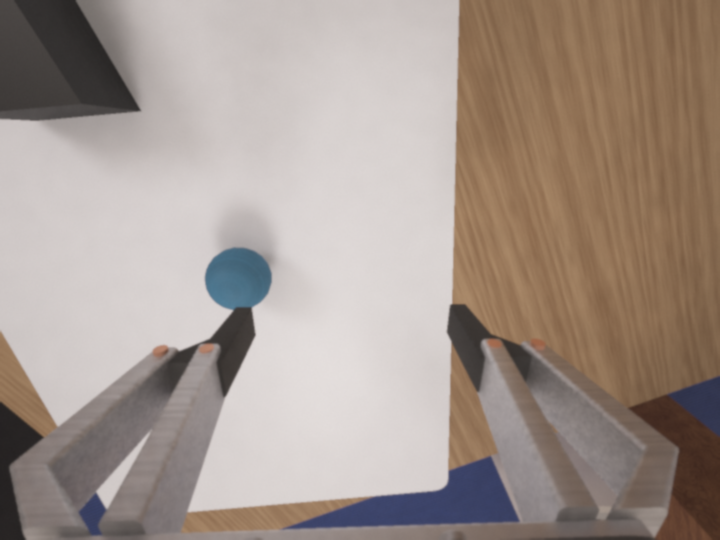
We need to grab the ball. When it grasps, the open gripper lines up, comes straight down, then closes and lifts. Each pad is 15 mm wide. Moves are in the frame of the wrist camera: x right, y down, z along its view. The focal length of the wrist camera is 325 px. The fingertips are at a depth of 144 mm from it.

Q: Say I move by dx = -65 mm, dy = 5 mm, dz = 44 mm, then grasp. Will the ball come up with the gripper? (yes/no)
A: no
